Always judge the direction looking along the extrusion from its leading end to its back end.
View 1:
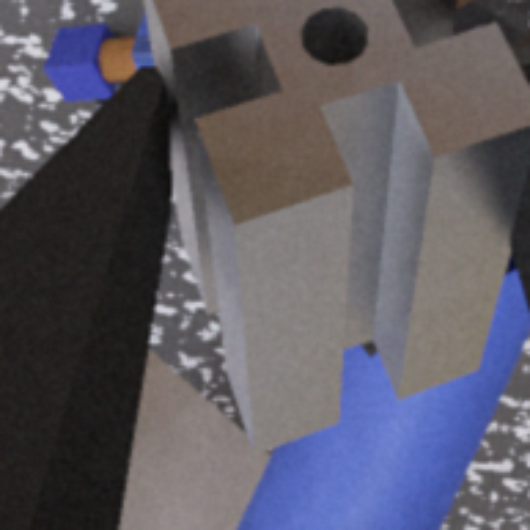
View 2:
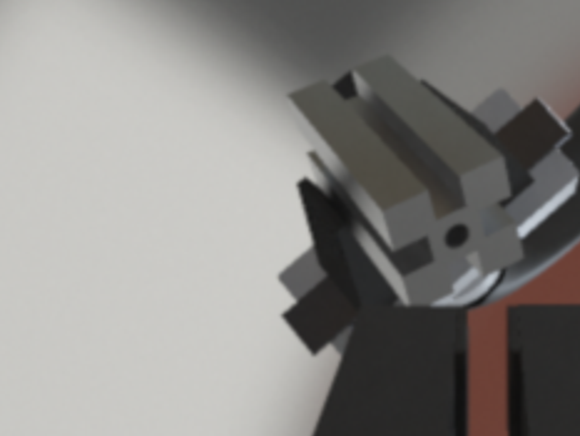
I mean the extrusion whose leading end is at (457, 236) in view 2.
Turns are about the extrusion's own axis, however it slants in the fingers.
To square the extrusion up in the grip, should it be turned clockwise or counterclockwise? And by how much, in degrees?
Counterclockwise, 20 deg

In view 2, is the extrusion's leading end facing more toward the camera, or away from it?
Toward

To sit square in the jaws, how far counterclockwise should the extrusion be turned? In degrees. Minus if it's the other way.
20
